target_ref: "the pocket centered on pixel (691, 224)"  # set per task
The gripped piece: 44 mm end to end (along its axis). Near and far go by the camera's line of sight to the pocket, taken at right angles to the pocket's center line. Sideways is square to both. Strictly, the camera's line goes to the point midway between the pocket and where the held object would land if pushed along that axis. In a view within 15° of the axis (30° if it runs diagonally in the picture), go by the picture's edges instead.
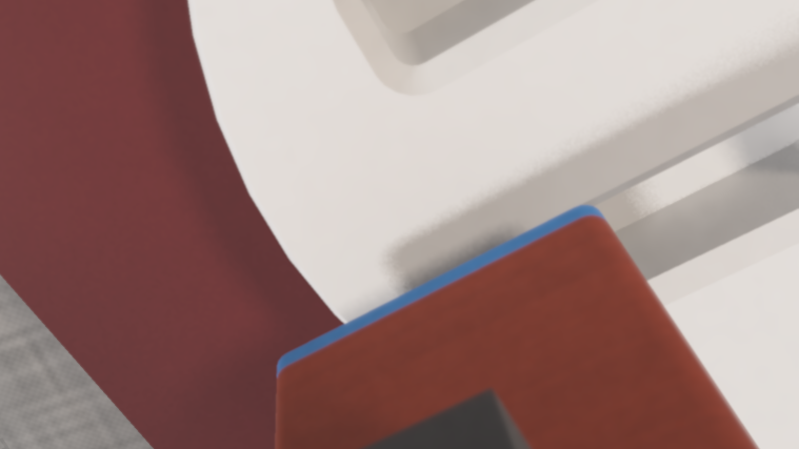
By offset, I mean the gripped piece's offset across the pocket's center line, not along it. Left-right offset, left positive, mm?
22 mm
